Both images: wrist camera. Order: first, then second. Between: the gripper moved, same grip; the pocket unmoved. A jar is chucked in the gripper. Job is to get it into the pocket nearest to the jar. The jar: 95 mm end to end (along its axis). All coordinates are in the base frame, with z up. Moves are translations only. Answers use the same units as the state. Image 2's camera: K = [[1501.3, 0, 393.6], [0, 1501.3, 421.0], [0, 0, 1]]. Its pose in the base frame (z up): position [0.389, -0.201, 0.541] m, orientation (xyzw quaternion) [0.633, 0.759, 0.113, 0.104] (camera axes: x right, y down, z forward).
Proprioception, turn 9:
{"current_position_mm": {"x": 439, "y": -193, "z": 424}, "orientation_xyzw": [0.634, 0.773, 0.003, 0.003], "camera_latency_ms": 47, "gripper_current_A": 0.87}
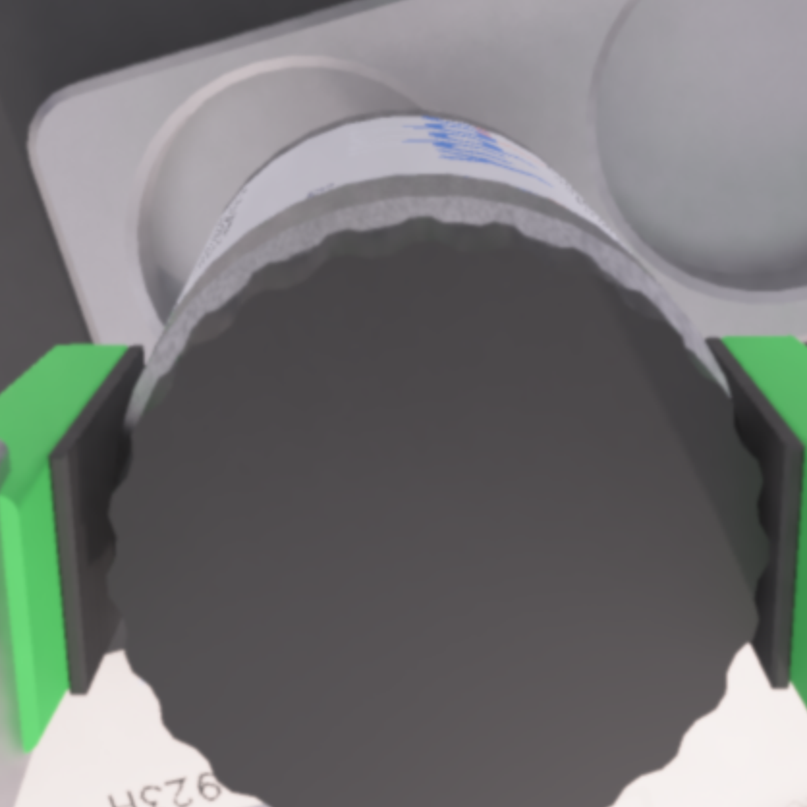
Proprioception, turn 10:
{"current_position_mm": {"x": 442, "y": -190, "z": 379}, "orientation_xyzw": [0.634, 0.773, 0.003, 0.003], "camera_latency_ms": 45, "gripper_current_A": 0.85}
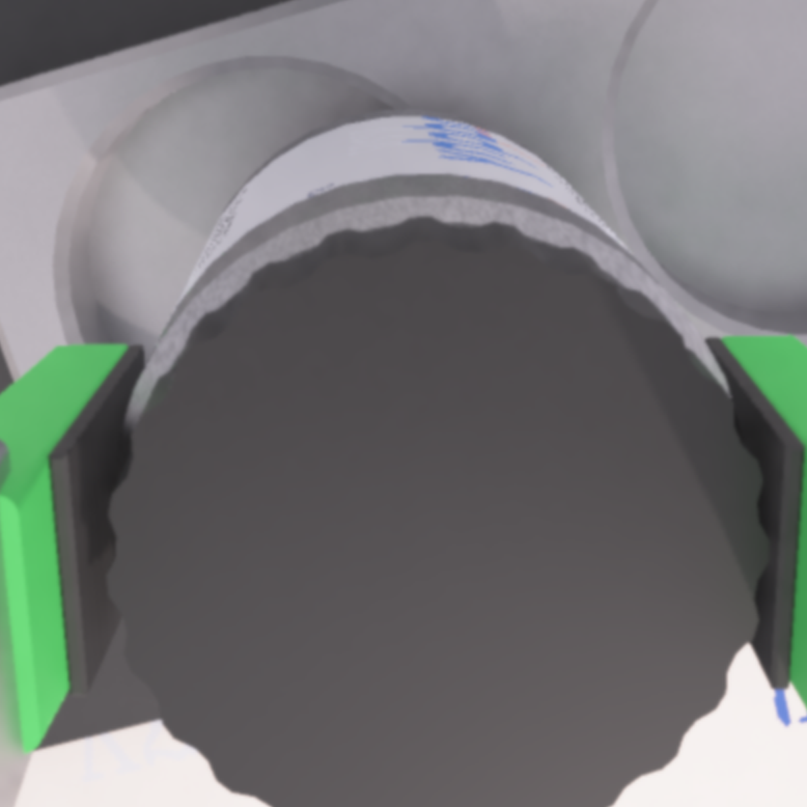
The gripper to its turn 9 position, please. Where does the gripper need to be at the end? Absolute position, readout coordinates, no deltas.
{"x": 439, "y": -193, "z": 424}
